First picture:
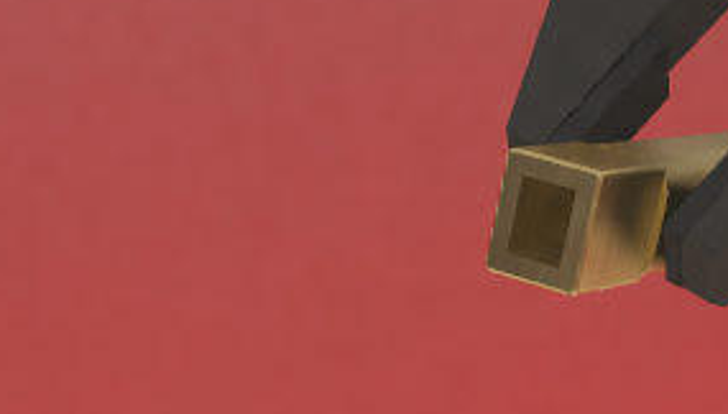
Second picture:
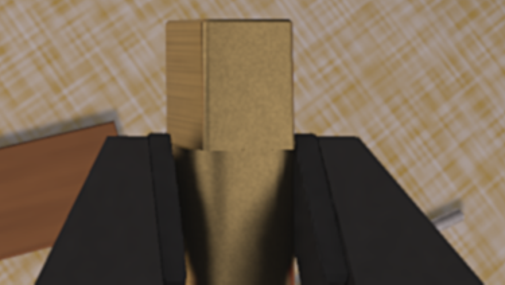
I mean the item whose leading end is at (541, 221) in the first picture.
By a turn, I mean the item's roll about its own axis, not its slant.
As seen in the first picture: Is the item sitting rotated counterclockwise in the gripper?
yes
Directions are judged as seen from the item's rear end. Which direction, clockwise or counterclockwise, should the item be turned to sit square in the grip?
counterclockwise
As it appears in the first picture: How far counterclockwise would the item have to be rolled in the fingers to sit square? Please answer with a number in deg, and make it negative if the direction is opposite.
-13.4
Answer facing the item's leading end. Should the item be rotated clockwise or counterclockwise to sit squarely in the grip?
clockwise
